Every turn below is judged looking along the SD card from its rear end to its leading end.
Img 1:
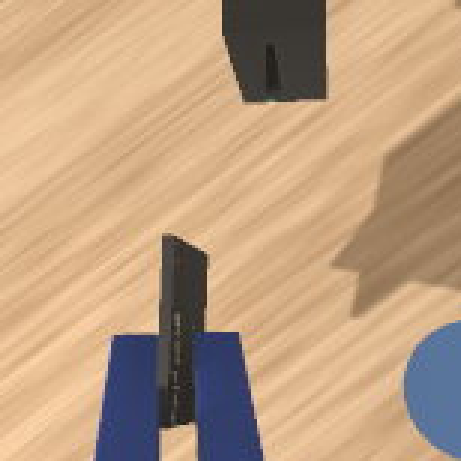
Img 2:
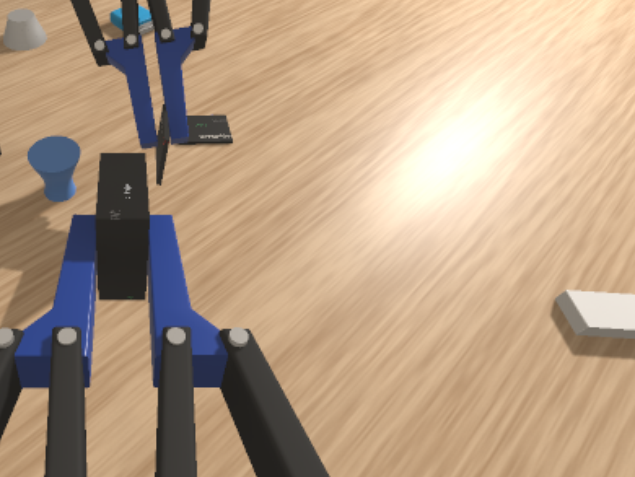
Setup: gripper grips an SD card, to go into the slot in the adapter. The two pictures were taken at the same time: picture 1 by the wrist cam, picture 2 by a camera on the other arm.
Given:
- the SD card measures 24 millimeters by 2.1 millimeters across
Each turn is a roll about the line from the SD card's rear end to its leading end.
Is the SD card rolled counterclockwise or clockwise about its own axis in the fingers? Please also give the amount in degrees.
Counterclockwise, 16°
